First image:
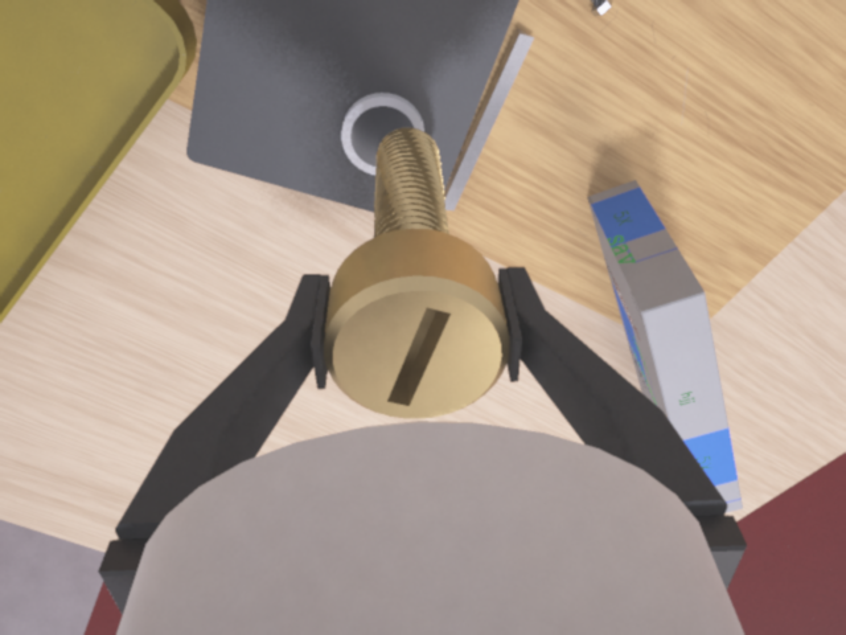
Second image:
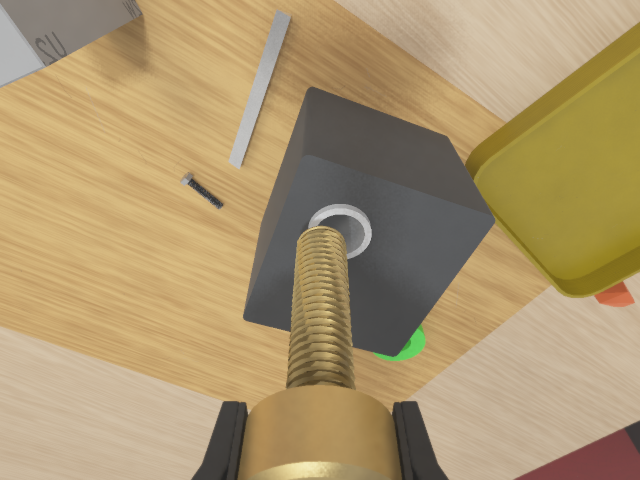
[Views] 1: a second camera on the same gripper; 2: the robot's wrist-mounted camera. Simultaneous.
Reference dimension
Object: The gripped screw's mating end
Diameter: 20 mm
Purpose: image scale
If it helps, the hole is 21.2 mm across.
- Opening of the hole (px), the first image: (383, 137)
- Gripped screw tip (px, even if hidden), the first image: (407, 156)
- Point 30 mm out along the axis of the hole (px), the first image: (382, 179)
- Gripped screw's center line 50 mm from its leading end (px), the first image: (411, 237)
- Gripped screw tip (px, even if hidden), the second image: (321, 244)
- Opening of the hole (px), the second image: (339, 235)
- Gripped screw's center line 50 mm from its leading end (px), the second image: (320, 342)
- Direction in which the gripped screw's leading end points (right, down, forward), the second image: [0.01, -0.60, 0.80]
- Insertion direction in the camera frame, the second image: [0.00, -0.60, 0.80]
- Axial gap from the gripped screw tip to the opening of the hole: 9.4 mm
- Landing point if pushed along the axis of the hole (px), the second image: (321, 230)
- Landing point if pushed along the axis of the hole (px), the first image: (407, 143)
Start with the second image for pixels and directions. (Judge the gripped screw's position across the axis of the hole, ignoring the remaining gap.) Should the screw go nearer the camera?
No
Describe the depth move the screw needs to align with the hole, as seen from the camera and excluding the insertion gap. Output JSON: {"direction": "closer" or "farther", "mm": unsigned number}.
{"direction": "farther", "mm": 2.6}
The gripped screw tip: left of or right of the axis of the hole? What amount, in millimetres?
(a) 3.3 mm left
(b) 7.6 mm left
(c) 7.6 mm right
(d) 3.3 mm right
b
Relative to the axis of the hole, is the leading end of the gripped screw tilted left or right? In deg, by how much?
0 degrees
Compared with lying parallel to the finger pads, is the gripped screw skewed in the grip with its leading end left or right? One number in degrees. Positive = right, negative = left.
0
